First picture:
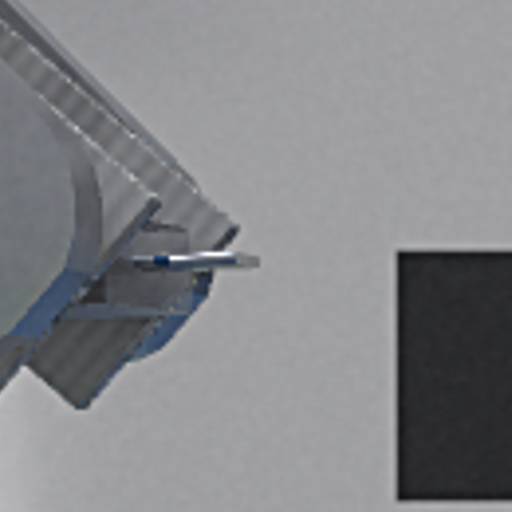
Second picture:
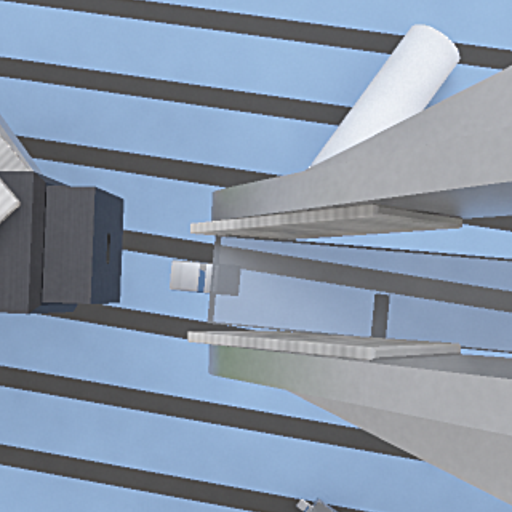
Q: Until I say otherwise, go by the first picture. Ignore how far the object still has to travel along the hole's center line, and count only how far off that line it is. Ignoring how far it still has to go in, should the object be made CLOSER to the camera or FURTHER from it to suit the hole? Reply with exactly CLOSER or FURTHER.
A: CLOSER
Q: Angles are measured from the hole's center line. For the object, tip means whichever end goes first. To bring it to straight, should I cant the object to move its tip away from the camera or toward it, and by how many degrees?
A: Tip away from the camera, 3°
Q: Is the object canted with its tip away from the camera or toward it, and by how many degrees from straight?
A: Tip toward the camera, 3°
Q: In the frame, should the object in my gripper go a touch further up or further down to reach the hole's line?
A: down
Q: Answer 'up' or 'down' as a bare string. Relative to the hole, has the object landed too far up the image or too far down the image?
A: up
